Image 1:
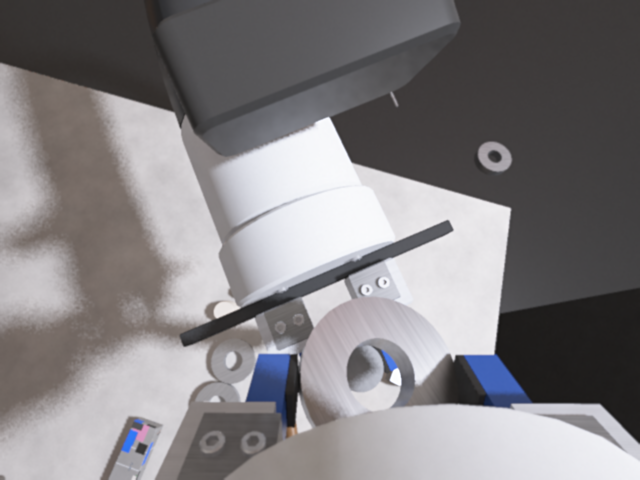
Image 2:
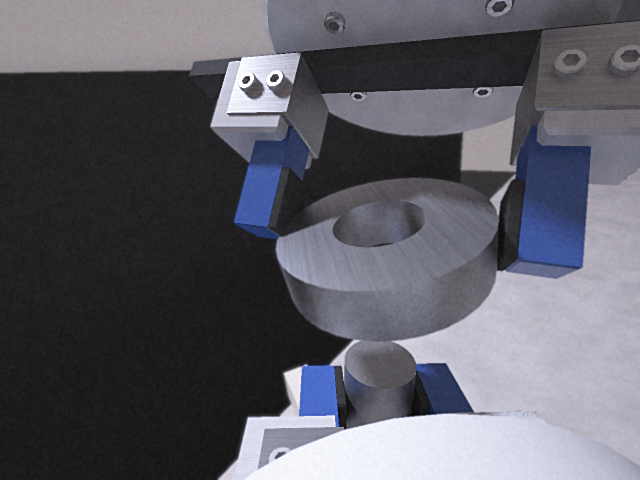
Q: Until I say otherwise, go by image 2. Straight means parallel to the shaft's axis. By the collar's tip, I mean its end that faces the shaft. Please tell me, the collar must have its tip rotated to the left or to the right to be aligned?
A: To the left.

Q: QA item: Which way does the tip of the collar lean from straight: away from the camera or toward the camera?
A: The tip leans 11° away from the camera.

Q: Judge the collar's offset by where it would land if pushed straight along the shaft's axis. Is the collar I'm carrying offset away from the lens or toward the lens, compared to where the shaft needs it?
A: It's offset away from the lens.

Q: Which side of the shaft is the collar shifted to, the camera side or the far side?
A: The far side, 0.7 mm.
